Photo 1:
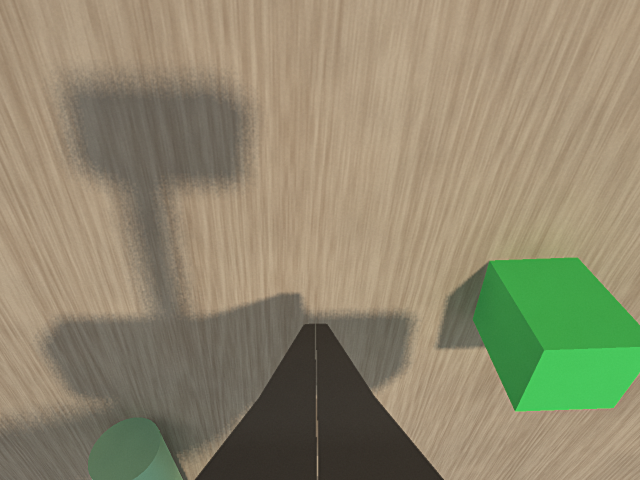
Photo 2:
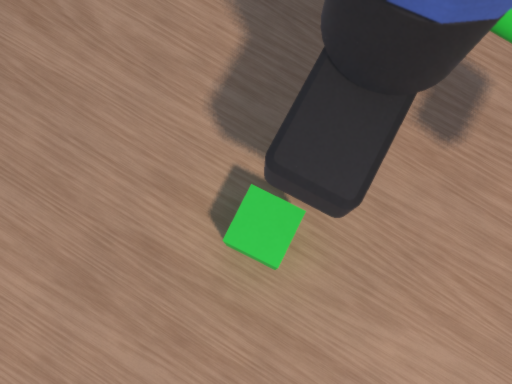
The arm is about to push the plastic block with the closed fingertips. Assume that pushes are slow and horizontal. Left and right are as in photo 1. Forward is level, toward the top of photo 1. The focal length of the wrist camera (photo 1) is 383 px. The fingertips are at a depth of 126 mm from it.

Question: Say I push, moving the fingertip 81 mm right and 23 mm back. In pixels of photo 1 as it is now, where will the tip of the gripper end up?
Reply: (536, 367)

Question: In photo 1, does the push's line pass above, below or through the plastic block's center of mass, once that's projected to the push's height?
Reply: Below it

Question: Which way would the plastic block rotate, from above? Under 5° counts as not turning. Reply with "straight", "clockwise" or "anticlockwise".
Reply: anticlockwise
